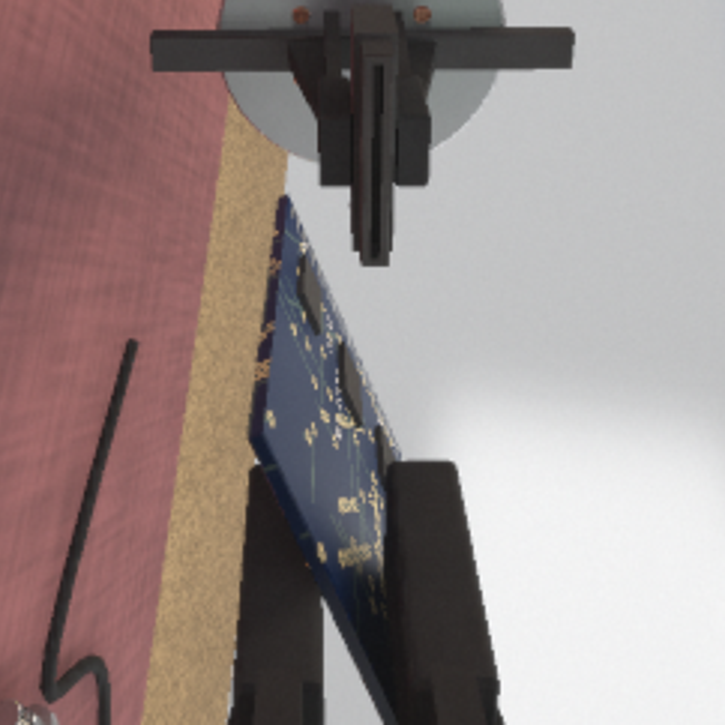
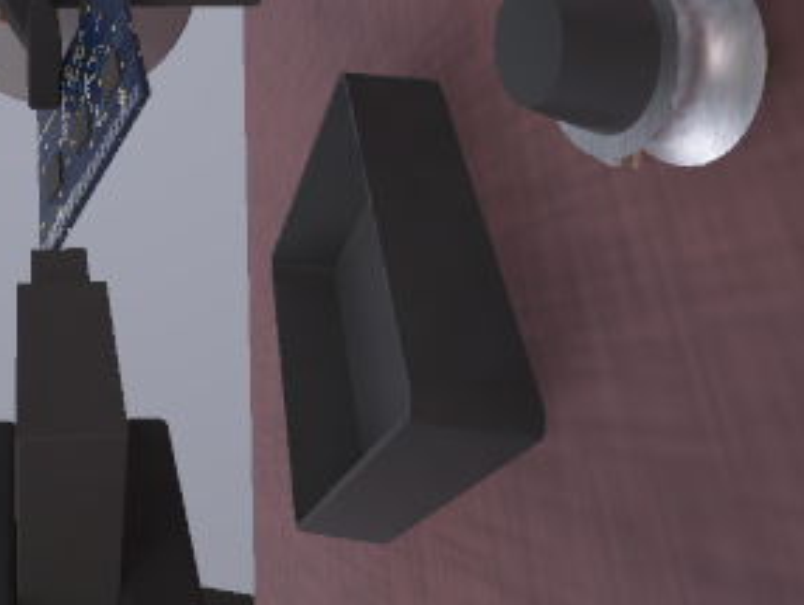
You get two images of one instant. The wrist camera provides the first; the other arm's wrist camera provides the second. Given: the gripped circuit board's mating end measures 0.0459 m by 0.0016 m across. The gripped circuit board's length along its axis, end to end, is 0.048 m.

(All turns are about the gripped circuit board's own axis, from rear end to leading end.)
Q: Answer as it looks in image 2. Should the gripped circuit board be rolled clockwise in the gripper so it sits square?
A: No
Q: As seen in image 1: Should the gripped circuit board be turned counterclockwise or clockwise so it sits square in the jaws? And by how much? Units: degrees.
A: Clockwise, 21.4°
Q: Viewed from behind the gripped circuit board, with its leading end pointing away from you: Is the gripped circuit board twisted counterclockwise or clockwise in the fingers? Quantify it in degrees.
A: Counterclockwise, 21.4°
